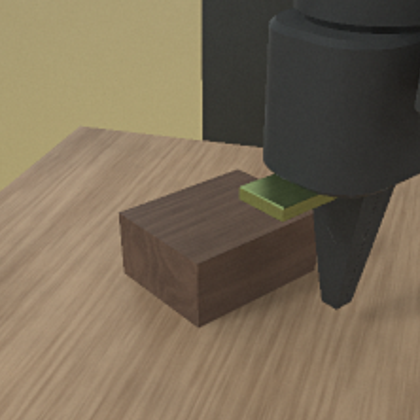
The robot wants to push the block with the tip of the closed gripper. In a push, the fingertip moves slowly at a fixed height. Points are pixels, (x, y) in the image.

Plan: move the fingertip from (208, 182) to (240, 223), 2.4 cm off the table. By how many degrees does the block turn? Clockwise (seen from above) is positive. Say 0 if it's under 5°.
18

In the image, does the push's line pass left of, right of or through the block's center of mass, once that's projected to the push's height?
Right of it
